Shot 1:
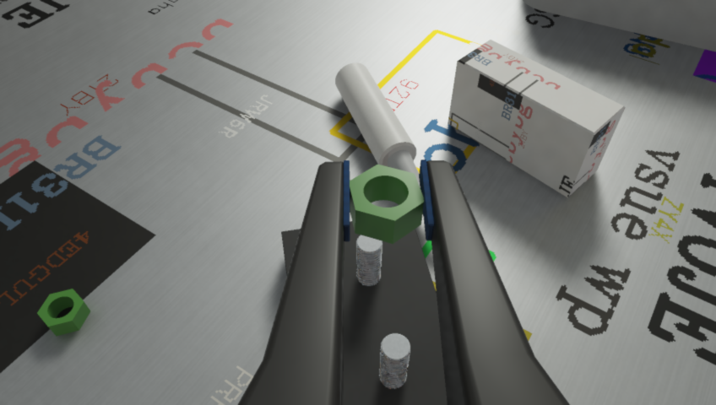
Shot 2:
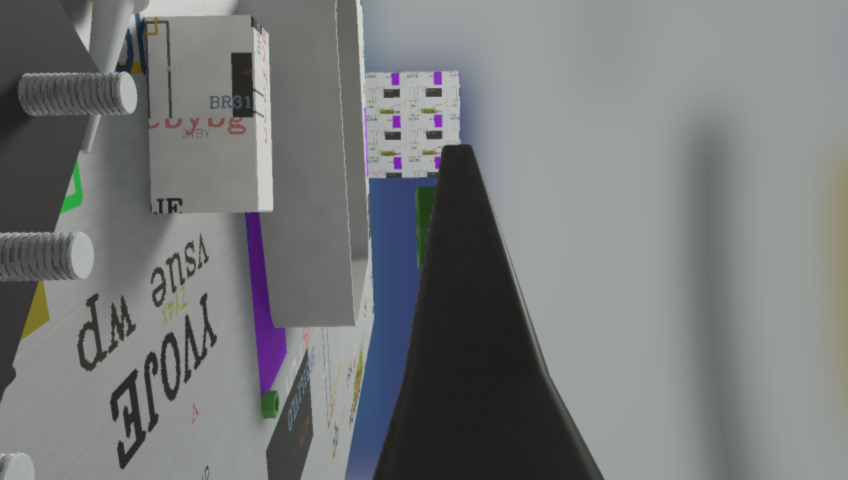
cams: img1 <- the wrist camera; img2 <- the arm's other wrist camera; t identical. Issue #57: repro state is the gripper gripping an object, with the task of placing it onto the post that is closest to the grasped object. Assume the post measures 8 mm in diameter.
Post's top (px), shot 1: (395, 346)
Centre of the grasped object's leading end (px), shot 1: (384, 215)
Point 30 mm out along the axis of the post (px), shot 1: (402, 284)
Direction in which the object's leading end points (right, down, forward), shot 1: [-0.01, 0.69, 0.73]
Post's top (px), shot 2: (82, 255)
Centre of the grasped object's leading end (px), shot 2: (417, 230)
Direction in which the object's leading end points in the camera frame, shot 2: [-1.00, 0.04, -0.04]
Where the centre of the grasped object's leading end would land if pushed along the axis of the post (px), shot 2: (71, 235)
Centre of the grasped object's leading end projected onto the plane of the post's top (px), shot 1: (377, 346)
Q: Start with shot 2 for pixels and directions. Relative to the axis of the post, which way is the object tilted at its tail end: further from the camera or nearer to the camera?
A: Further
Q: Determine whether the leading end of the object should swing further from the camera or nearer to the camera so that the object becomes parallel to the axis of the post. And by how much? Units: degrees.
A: Further, 2°
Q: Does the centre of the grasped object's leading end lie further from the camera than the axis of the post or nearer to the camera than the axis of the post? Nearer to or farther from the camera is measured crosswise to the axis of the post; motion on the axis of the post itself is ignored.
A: Nearer
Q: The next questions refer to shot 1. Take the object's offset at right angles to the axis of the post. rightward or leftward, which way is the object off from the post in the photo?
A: leftward
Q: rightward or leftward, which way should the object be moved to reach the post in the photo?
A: rightward
